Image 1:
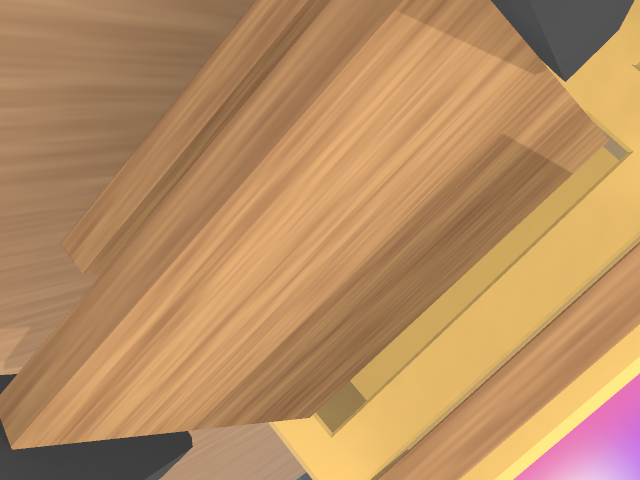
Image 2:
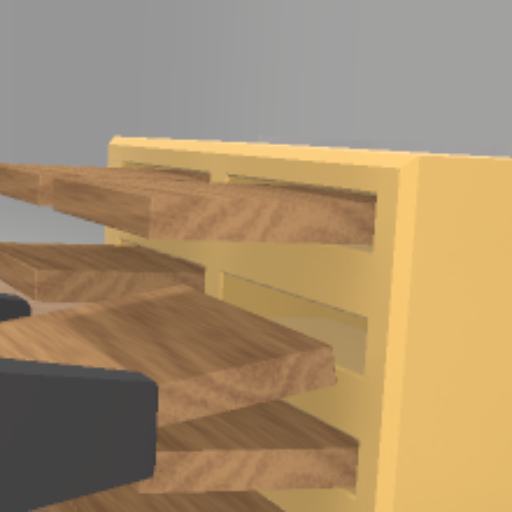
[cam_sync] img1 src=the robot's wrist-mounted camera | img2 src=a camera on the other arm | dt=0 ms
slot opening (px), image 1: (450, 284)
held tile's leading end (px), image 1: (434, 277)
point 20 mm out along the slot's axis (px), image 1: (415, 288)
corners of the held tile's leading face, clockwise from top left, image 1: (292, 388), (579, 113), (609, 140), (310, 417)
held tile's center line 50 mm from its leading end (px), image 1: (218, 225)
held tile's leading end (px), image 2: (251, 328)
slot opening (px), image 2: (282, 318)
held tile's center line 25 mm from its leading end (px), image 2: (109, 359)
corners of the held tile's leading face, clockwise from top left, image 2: (184, 284), (332, 345), (337, 384), (188, 315)
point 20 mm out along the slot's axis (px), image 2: (168, 317)
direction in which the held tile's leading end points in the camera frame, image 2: [0.93, -0.21, 0.29]
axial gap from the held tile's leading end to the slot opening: 5 mm
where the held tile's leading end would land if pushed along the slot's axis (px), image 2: (282, 328)
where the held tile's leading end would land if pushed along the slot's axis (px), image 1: (443, 276)

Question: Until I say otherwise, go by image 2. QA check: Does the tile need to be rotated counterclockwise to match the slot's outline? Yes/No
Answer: Yes

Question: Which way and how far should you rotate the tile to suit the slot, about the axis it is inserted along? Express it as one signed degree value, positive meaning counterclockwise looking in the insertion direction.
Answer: +1.9°

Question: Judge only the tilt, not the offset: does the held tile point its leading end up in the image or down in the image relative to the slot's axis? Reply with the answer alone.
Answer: up

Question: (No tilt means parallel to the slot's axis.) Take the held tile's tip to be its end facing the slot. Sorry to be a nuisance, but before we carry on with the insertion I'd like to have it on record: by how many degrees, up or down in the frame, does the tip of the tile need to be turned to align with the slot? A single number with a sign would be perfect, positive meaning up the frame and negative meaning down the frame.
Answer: -12.0°

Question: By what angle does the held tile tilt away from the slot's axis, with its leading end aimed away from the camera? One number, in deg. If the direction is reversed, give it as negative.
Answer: 0.8

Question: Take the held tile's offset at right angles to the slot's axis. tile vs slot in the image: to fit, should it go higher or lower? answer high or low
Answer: high
